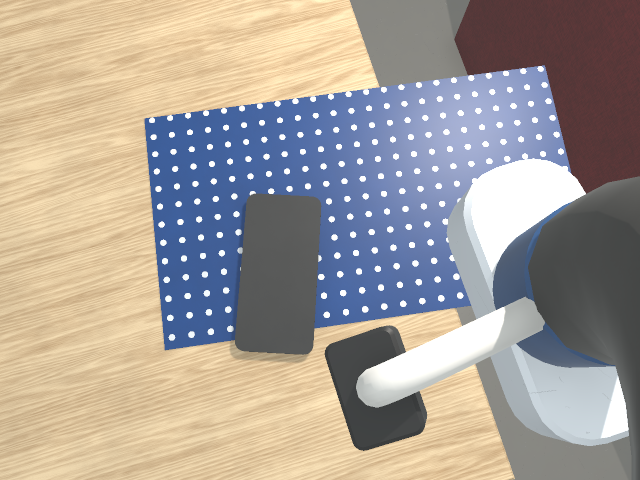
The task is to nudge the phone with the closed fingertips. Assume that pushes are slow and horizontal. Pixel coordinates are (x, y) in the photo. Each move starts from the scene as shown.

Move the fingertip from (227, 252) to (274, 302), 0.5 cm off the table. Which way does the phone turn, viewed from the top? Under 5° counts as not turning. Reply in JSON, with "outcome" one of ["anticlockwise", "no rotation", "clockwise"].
{"outcome": "anticlockwise"}

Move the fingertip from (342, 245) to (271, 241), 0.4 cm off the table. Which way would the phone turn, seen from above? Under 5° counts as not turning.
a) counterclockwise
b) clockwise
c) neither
a

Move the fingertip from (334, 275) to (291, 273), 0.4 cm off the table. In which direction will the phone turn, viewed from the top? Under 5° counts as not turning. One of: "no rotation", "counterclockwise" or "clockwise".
no rotation

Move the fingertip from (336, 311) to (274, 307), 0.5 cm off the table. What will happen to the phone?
It slides, and turns clockwise by about 25° (seen from above).

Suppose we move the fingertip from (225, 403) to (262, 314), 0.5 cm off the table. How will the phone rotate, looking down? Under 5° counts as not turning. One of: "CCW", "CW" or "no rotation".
no rotation

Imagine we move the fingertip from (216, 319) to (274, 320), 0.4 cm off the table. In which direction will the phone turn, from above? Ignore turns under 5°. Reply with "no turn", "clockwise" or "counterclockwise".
counterclockwise

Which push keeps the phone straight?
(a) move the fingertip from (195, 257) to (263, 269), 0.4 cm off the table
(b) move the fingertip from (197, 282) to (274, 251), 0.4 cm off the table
(a)

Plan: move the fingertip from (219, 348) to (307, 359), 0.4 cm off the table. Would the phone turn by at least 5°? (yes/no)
yes

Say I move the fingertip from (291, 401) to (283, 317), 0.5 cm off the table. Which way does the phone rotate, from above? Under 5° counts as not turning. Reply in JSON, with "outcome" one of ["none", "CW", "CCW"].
{"outcome": "none"}

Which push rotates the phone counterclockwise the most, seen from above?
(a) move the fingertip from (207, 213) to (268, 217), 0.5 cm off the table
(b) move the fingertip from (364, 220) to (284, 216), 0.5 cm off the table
(b)
